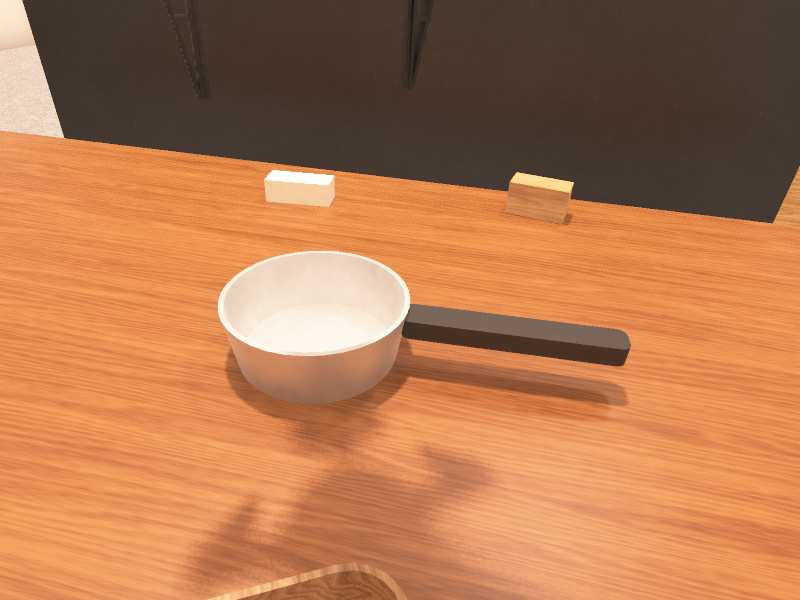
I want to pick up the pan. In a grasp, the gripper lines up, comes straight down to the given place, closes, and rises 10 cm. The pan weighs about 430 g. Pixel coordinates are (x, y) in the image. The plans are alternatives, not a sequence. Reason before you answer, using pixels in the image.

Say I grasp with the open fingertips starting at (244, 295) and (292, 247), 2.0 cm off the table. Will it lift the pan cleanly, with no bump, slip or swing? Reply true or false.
Way in: clear.
Between the pads: nothing. They close 0.4 cm to the side of it.
Answer: false

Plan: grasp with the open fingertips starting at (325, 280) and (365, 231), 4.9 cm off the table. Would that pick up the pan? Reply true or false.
Way in: clear.
Between the pads: nothing. They close 0.3 cm short of it.
Answer: false
